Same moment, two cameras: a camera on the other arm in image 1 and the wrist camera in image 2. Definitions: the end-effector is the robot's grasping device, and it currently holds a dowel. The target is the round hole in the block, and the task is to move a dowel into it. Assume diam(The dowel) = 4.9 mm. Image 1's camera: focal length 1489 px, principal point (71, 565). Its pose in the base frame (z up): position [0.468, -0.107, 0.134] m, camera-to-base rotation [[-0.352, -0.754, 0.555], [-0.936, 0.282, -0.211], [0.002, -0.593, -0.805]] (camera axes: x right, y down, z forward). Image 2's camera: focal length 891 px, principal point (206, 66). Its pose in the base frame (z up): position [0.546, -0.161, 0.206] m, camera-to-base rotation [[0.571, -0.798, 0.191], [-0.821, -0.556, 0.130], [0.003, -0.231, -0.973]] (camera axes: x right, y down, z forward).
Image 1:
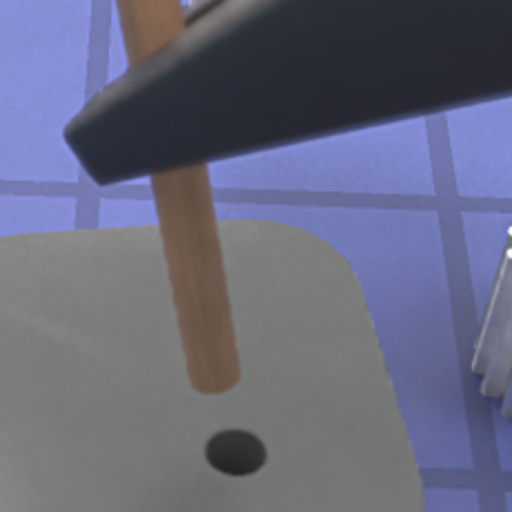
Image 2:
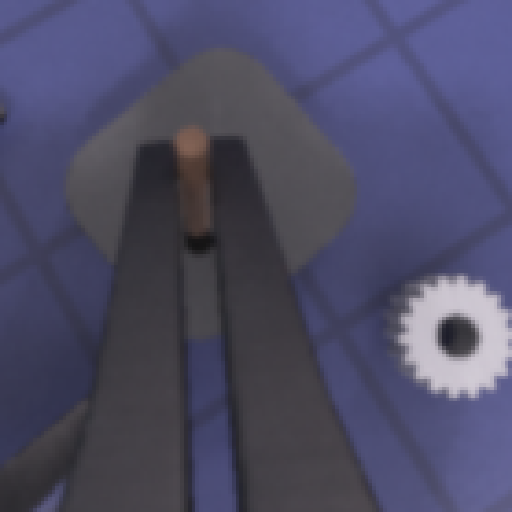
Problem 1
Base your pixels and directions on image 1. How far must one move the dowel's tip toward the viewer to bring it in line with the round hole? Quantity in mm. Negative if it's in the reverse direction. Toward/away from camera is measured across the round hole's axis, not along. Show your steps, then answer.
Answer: Leading end at (215, 377), round hole at (236, 450)
Gap along the axis ≈ 8.9 mm
Pushed straight in, it lands at (207, 439)
Its miss has a component of 8.1 px away from the viewer
Scale that way ≈ 7.66 px/mm
Offset = 8.1 / 7.66 = 1.1 mm
=> 1.1
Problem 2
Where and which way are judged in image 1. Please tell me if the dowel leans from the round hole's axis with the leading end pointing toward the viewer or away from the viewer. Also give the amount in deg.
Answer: Toward, 5°
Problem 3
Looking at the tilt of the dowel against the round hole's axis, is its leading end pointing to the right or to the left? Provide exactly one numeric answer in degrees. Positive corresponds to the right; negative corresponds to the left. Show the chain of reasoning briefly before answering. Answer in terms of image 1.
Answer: Leading end at (215, 377)
30 mm back along its center line: (163, 88)
If it were straight, that would be at (246, 108)
The difference has a component of 85.4 px to the left
At about 12.71 px/mm, that's 85.4 / 12.71 = 6.7 mm
Its top leans asin(6.7 / 30) = 13° that way, so its leading end points to the right
=> 13
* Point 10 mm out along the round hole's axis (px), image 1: (246, 380)
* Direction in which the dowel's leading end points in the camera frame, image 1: [0.20, 0.68, 0.71]
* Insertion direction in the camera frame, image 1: [0.00, 0.59, 0.80]
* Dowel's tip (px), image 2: (196, 222)
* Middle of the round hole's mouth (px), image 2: (198, 240)
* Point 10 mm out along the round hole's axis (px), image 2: (198, 238)
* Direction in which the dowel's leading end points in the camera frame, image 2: [0.01, 0.46, 0.89]
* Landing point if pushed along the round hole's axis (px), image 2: (197, 225)
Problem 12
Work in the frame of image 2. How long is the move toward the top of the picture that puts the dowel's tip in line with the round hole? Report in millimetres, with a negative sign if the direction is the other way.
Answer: -3.1
